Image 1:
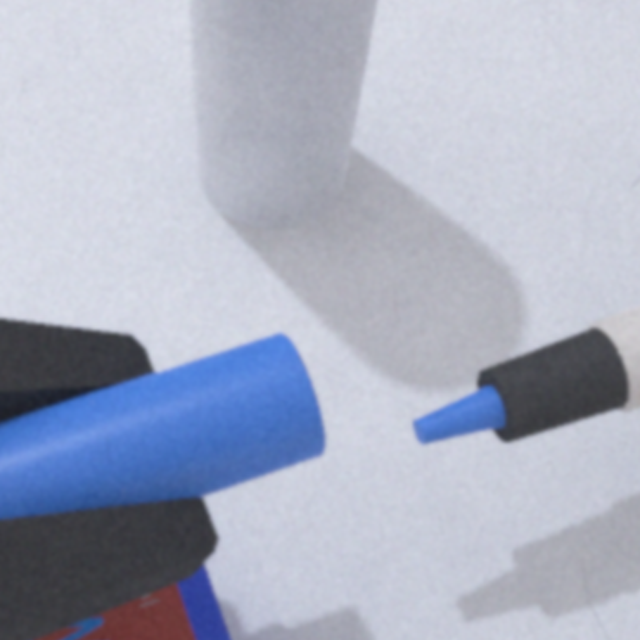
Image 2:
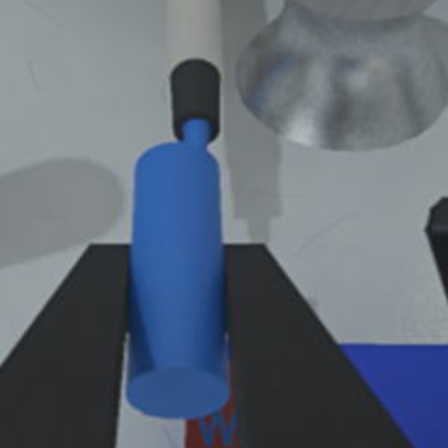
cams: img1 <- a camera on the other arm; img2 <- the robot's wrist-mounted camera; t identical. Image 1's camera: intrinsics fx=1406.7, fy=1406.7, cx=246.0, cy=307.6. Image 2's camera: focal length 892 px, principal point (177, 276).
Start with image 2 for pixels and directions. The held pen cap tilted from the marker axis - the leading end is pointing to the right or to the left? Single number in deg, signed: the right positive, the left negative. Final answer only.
0
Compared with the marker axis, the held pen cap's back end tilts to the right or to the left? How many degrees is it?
0°
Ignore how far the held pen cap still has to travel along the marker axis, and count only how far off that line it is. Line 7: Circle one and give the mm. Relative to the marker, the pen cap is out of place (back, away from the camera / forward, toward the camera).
Forward, toward the camera, 12.8 mm
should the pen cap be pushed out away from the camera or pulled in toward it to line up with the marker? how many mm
pushed out away from the camera, 12.8 mm
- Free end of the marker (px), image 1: (418, 432)
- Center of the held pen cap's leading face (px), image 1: (302, 393)
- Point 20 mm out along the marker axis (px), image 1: (255, 488)
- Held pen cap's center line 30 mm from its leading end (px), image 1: (29, 484)
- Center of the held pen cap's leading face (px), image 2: (177, 171)
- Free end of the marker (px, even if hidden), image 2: (197, 166)
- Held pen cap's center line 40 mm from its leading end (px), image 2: (177, 388)
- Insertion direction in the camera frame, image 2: [0.00, -0.79, 0.62]
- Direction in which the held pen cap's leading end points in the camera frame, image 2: [0.00, -0.80, 0.60]
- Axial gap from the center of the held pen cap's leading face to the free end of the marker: 0.0138 m
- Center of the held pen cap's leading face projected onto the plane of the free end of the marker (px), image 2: (176, 113)
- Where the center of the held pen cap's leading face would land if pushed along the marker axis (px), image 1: (420, 354)
